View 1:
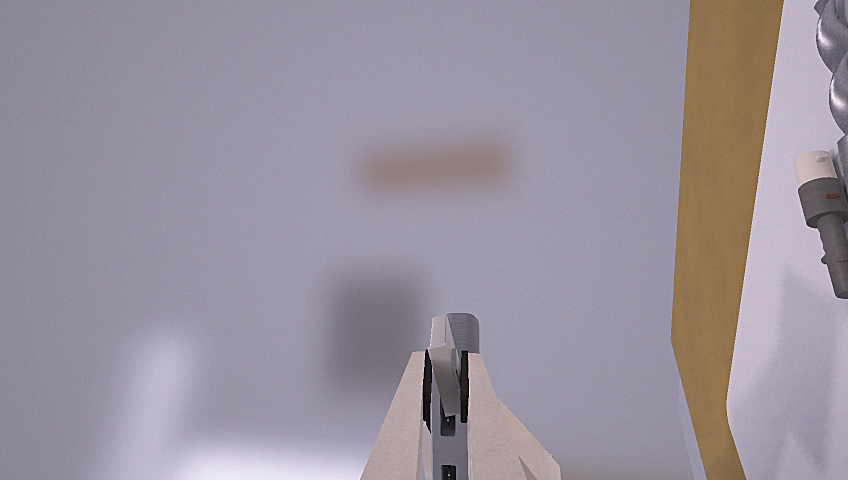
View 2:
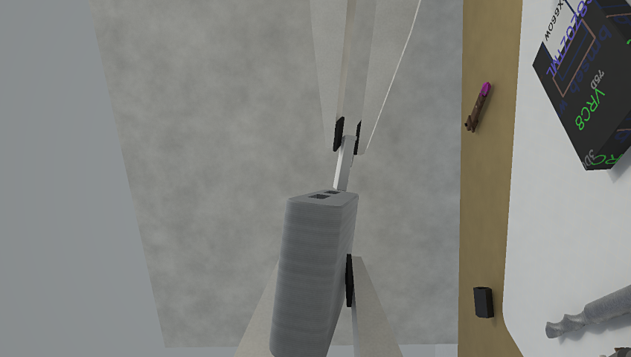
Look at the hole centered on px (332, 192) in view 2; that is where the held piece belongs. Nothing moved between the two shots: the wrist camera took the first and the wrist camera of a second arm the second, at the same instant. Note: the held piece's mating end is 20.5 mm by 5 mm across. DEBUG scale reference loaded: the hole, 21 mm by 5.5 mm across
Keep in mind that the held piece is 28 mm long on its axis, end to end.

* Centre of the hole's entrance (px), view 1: [447, 410]
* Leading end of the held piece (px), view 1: [446, 342]
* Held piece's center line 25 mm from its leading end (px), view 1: [445, 377]
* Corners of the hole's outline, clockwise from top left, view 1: [439, 383], [455, 383], [455, 436], [440, 436]
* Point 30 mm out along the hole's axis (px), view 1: [441, 465]
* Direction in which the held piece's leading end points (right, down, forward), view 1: [0.05, -0.21, 0.98]
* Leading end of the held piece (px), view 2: [339, 189]
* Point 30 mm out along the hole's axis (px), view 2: [340, 125]
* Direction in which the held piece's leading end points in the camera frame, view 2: [-0.18, 0.98, 0.03]
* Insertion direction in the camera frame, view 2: [-0.12, 0.99, 0.03]
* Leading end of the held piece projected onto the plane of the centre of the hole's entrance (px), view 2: [339, 190]
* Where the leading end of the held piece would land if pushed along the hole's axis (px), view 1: [446, 342]
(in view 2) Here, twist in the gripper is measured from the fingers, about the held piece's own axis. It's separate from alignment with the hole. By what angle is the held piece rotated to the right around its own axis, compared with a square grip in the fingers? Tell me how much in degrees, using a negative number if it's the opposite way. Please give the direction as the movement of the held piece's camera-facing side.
15
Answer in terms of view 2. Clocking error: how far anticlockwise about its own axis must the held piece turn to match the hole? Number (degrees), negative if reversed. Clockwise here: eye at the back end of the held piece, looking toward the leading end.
-13
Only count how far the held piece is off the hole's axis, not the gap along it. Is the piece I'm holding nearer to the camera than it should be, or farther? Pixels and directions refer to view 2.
It's farther than it should be.
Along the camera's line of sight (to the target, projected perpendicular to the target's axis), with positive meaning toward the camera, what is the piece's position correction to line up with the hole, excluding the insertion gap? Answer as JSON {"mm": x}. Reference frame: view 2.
{"mm": 26.0}
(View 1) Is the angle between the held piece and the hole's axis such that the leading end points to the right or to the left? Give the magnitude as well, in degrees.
Left, 3°
